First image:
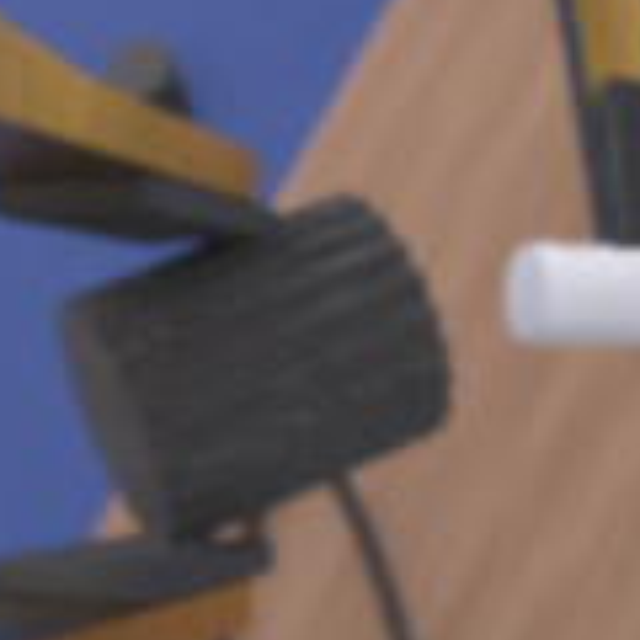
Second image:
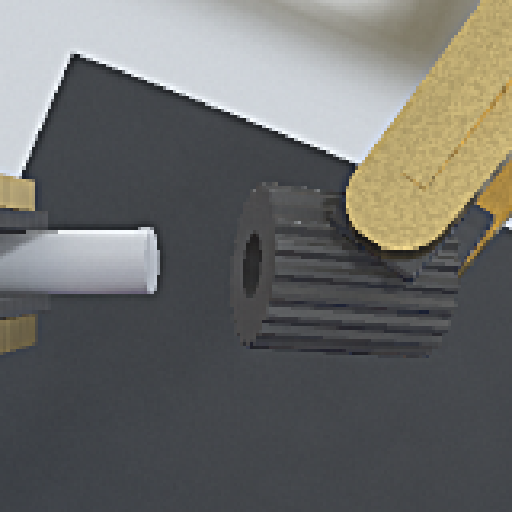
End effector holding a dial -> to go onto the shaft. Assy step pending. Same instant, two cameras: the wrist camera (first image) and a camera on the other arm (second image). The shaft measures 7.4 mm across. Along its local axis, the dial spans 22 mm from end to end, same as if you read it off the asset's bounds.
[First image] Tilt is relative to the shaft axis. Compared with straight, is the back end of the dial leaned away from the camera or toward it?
Toward the camera

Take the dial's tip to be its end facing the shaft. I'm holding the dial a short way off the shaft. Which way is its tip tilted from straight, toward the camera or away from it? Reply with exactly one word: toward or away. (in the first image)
away

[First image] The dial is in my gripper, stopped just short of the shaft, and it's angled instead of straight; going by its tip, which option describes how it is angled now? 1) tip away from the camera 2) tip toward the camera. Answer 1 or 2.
1

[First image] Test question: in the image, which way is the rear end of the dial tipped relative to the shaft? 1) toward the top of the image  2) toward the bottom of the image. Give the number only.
2

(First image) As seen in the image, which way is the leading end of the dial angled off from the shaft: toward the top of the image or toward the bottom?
top

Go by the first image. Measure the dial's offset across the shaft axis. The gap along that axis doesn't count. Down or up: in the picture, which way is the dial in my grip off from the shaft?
down
